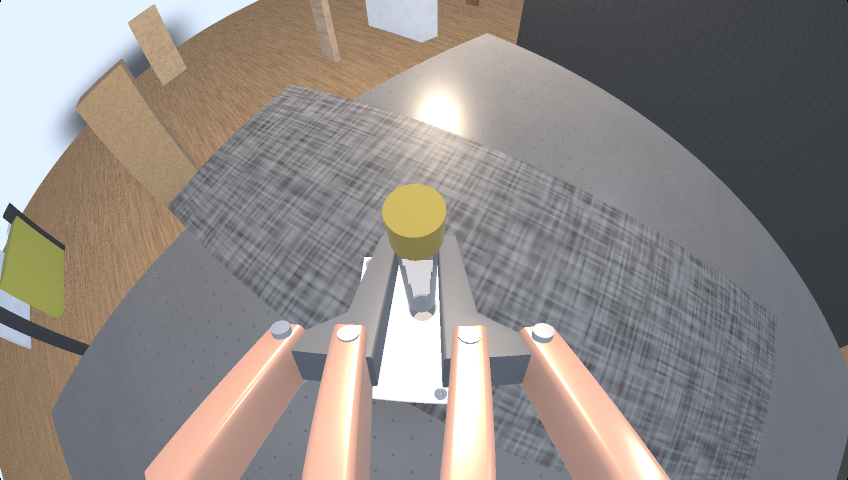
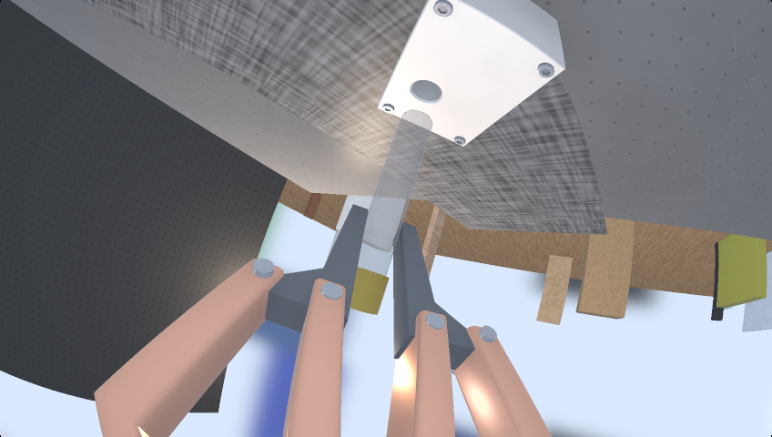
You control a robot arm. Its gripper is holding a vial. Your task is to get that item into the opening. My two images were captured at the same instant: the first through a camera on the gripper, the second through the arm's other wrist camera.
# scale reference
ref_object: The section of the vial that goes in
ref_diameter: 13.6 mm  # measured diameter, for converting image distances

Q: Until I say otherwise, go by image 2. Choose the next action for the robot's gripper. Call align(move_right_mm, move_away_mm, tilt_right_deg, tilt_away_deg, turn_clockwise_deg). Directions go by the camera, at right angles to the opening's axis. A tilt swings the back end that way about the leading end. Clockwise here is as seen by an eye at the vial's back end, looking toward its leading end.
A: align(0.0, 0.1, 0, 0, 0)
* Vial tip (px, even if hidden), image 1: (421, 299)
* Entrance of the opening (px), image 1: (422, 307)
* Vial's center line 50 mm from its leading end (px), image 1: (418, 259)
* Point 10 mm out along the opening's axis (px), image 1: (421, 303)
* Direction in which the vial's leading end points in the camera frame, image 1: [0.01, 0.46, 0.89]
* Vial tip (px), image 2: (417, 118)
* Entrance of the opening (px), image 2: (426, 92)
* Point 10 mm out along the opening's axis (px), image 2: (421, 107)
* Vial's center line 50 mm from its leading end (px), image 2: (382, 225)
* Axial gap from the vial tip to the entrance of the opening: 16.6 mm
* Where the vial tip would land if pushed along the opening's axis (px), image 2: (426, 92)
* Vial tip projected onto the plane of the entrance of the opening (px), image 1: (422, 308)
